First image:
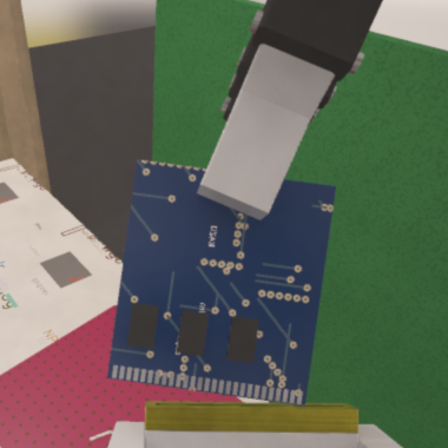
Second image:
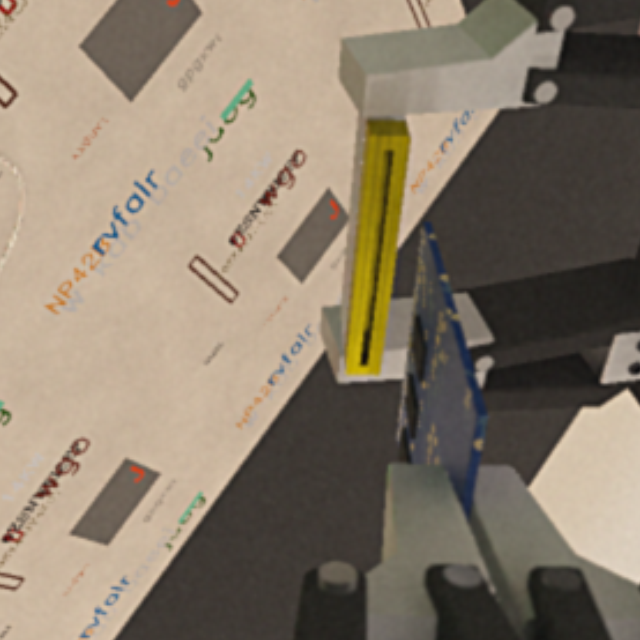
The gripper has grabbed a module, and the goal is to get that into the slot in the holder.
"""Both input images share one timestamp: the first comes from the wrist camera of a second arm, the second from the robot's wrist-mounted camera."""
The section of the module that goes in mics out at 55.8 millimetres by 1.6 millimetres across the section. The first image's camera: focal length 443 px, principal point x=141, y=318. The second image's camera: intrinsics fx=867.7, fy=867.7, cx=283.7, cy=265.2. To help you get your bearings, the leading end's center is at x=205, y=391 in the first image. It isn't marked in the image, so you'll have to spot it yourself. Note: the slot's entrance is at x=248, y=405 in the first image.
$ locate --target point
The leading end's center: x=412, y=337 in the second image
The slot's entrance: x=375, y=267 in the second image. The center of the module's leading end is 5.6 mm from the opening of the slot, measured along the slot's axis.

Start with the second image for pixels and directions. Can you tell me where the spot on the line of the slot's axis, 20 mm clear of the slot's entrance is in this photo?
x=383, y=329
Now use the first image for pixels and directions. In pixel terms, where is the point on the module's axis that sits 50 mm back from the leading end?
x=229, y=215
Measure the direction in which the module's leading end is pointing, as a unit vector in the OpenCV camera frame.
[-0.14, 0.99, 0.01]
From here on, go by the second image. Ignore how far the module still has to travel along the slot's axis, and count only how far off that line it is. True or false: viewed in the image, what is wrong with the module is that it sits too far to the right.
True
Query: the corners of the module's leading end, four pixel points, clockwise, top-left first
x=422, y=224, x=430, y=224, x=403, y=435, x=396, y=435
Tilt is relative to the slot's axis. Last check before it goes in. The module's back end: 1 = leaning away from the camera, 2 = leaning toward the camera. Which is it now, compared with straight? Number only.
2
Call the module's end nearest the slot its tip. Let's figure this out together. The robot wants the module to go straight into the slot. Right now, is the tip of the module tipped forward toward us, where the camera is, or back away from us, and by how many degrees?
Back away from us, 7.6 degrees.
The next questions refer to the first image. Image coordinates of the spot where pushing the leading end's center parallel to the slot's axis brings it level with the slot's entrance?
x=205, y=411
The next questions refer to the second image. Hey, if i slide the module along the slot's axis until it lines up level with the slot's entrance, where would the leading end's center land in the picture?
x=409, y=320
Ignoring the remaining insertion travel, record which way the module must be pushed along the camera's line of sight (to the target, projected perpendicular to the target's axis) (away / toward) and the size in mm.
Toward, 15.9 mm
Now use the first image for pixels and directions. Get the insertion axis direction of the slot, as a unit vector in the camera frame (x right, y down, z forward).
[-0.01, 1.00, 0.02]
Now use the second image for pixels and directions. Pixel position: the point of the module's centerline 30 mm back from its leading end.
x=430, y=427
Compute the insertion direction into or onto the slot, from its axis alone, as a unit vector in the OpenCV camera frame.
[0.00, -0.59, 0.81]
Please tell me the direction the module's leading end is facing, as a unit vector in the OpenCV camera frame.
[0.02, -0.48, 0.88]
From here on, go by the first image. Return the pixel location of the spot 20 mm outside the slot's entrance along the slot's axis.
x=249, y=338
